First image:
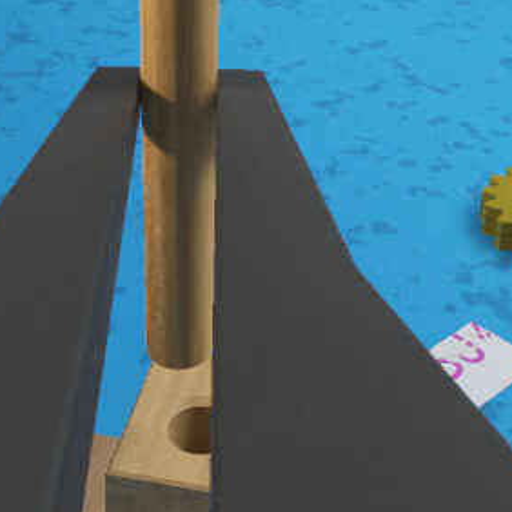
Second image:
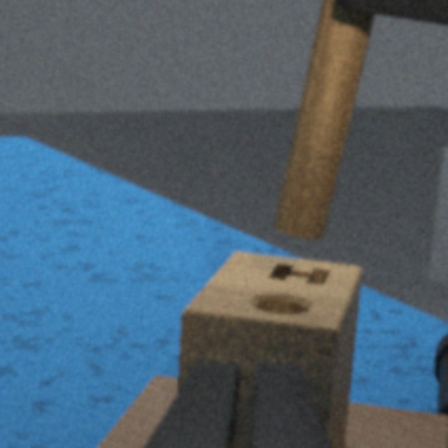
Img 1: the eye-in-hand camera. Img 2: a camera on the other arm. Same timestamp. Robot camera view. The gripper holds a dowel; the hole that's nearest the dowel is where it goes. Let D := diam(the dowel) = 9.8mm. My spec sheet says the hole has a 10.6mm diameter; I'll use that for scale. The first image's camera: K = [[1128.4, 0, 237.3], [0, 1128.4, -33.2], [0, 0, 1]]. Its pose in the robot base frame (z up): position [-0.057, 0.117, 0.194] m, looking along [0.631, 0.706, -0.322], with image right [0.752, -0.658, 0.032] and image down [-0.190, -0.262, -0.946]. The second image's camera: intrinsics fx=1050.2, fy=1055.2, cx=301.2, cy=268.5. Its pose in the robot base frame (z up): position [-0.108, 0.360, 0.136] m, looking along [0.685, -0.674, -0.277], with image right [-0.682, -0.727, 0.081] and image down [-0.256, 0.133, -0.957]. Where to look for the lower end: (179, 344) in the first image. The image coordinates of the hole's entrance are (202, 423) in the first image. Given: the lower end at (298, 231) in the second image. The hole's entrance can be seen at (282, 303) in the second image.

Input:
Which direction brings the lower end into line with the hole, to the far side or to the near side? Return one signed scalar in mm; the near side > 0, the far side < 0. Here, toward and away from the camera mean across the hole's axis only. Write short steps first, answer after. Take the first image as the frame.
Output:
The first image: lower end at (179, 344), hole at (202, 423)
The second image: lower end at (298, 231), hole at (282, 303)
Let g be the gap along the axis, d the offset away from the first image's camera, and s the offset to the right in the first image
s ≈ -3.7 mm
In the first image it looks 10.8 mm out along the axis: 0.76 g + 0.65 d + 0.01 s = 10.8
In the second image it looks 2.0 mm across the axis (right is positive): -1.0 d - 0.07 s = 2.0
Solving: g = 15.7 mm, d = -1.7 mm
Answer: -1.7
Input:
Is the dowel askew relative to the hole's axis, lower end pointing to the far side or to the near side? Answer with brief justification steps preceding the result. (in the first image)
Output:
If it were straight, the dowel would be seen about 53° from end-on
It's seen about 45° from end-on
Its top leans 53 - 45 = 8° to the near side, so its lower end points to the far side
Answer: Far side
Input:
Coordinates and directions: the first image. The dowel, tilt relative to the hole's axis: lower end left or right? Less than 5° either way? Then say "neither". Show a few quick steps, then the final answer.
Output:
Lower end at (179, 344)
50 mm back along its center line: (179, 51)
If it were straight, that would be at (184, 28)
The difference has a component of 4.3 px left
At about 7.7 px/mm, that's 4.3 / 7.7 = 0.6 mm
Its top leans asin(0.6 / 50) = 1° that way, so its lower end points right
Answer: neither
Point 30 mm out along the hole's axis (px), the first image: (206, 254)
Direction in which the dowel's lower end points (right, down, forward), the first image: [-0.02, 0.89, 0.45]
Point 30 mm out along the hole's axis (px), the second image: (294, 152)
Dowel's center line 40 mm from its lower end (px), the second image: (346, 18)
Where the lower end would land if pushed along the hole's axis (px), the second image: (292, 310)
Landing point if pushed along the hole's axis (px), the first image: (177, 431)
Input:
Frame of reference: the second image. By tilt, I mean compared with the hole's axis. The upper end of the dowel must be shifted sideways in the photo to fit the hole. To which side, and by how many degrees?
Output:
Left, 8°
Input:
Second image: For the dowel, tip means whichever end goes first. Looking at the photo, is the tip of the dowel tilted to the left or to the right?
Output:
To the left.
